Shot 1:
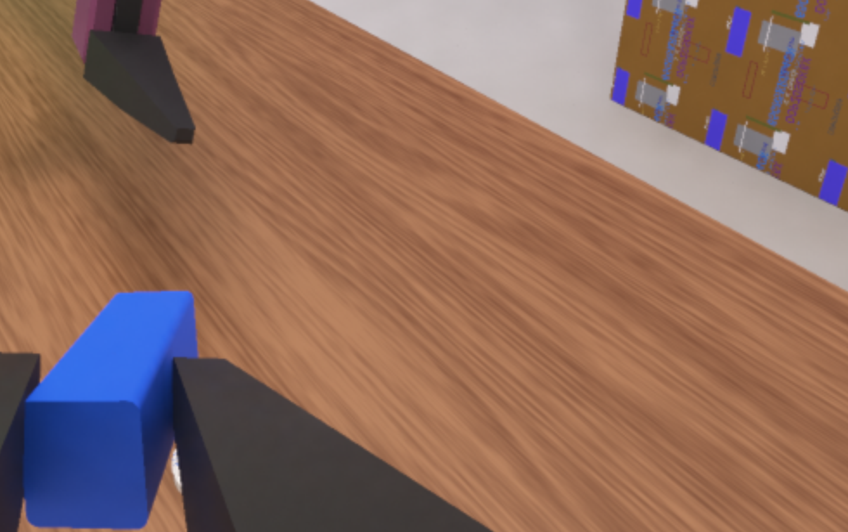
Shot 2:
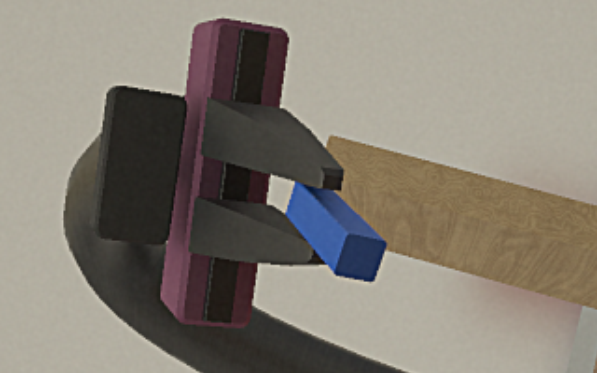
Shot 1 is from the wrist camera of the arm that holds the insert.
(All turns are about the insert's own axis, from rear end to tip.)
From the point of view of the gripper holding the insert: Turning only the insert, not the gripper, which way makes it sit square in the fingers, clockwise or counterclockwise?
clockwise
